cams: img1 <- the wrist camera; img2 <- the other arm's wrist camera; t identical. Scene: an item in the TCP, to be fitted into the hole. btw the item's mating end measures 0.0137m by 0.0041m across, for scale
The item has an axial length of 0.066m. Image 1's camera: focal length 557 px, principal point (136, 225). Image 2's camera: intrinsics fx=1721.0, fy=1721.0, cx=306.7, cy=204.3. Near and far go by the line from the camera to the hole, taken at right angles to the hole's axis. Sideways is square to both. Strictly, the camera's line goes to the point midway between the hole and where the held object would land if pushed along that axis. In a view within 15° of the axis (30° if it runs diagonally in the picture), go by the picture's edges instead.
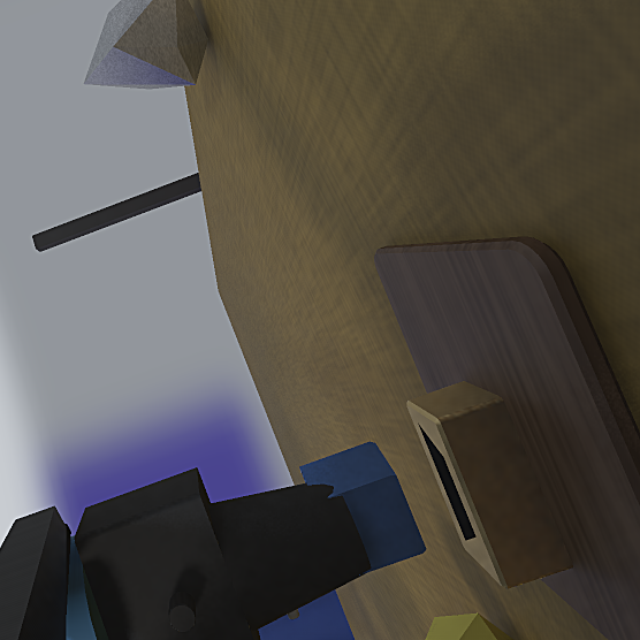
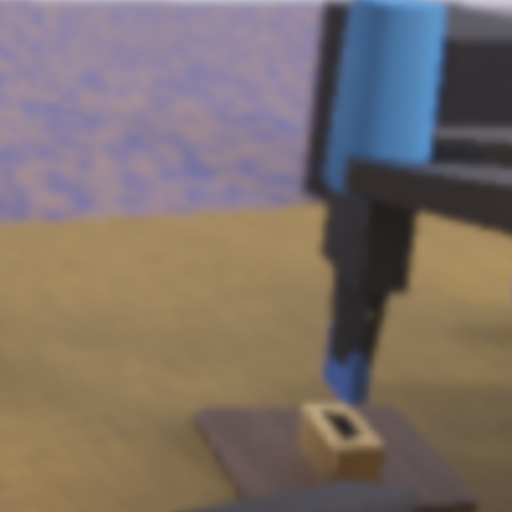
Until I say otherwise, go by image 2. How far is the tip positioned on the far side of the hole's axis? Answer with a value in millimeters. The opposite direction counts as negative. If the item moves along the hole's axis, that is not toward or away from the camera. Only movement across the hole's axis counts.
0.0

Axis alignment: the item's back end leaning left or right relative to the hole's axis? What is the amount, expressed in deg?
Right, 1°

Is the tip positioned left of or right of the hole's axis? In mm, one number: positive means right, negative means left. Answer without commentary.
0.0
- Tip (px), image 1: (404, 504)
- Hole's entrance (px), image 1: (450, 488)
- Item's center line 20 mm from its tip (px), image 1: (237, 563)
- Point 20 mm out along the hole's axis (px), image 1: (281, 545)
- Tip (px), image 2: (346, 393)
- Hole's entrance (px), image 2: (342, 424)
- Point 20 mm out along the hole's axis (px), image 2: (356, 309)
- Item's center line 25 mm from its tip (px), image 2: (365, 249)
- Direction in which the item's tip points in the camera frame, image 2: [-0.12, 0.96, 0.26]
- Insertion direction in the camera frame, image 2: [-0.11, 0.96, 0.25]
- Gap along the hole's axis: 5.4 mm
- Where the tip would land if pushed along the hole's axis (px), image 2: (342, 424)
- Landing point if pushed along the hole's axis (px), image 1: (450, 488)

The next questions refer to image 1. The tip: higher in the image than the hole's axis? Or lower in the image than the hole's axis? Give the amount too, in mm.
0.0 mm

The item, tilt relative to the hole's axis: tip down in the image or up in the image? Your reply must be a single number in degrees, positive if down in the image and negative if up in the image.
-1

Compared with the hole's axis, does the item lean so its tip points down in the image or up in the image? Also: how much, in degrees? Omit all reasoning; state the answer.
Up, 1°
